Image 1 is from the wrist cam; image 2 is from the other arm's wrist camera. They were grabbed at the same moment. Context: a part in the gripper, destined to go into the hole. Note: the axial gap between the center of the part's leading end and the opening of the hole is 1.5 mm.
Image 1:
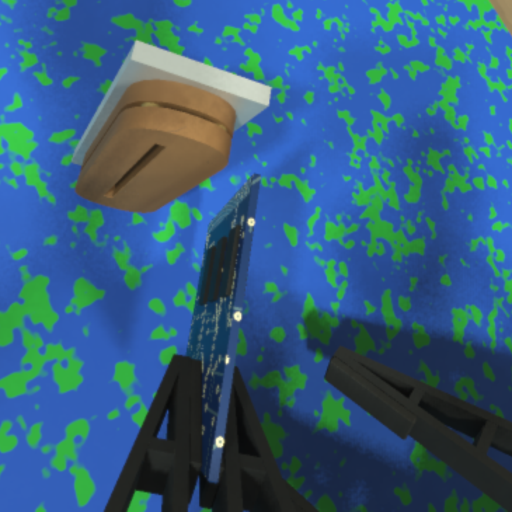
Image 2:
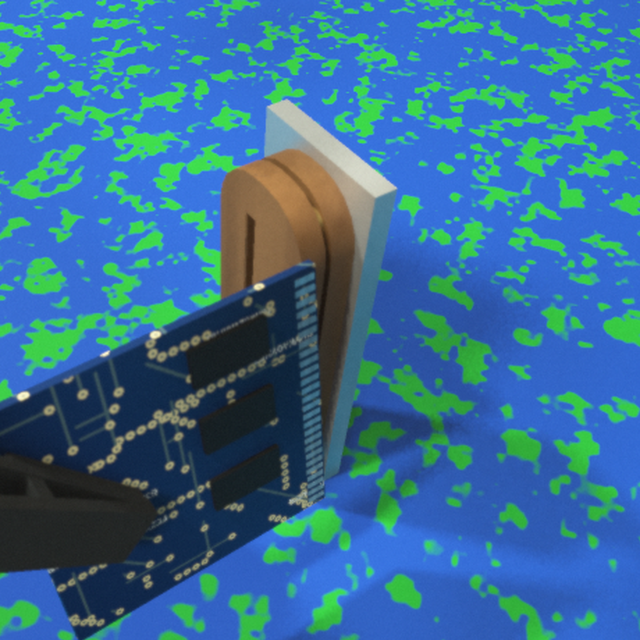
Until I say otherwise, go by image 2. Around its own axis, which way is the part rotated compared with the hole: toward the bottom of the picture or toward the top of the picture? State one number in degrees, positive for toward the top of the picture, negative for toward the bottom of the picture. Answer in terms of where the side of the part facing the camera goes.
11
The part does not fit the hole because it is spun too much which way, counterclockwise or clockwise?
counterclockwise
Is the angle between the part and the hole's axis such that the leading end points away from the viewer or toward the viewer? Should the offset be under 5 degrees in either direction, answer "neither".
neither
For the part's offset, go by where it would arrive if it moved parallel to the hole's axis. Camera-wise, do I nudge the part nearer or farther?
farther
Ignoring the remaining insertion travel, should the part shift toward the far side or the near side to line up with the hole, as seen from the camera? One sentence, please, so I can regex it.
It should shift toward the far side.
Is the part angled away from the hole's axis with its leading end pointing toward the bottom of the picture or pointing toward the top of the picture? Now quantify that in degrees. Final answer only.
1 degree up
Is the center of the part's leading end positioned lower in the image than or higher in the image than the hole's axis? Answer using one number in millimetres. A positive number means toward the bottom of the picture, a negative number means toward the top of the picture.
17
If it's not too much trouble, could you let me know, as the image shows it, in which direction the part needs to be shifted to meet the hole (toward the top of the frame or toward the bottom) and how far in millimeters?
Toward the top of the frame, 17 mm
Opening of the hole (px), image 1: (130, 175)
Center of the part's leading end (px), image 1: (230, 202)
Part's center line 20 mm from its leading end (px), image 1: (216, 287)
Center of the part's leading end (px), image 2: (318, 392)
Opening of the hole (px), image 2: (246, 327)
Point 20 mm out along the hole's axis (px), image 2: (157, 369)
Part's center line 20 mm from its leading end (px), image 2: (220, 445)
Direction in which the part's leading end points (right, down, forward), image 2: [0.84, -0.42, 0.34]
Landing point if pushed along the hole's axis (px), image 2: (325, 389)
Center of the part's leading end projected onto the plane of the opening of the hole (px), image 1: (231, 196)
